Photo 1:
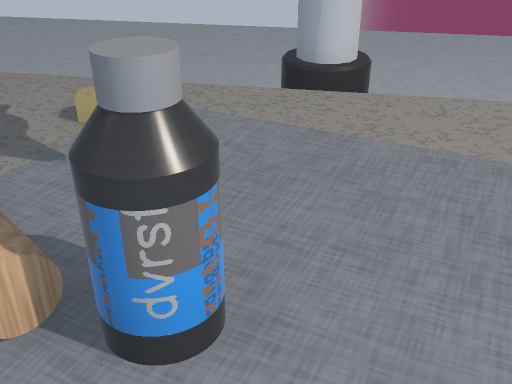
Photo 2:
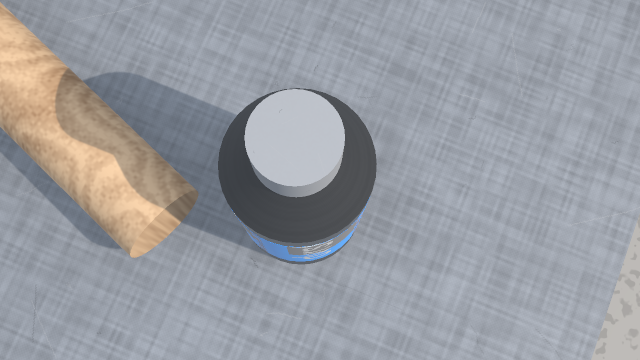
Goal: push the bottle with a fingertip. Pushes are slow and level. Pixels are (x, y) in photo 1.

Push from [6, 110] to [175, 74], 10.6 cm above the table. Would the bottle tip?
Yes.
